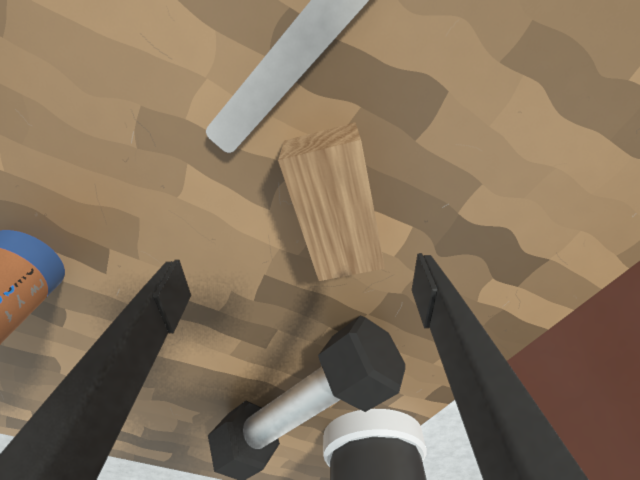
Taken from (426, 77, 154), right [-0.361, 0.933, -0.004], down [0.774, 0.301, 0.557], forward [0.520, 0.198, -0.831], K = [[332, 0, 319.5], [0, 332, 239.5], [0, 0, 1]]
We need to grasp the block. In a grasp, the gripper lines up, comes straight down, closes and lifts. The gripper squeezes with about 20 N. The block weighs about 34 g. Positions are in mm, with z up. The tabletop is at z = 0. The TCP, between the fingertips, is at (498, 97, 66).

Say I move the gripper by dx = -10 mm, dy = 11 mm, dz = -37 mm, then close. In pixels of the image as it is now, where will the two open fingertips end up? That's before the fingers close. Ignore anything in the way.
(243, 212) and (427, 206)

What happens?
The fingers miss it, and close on air.
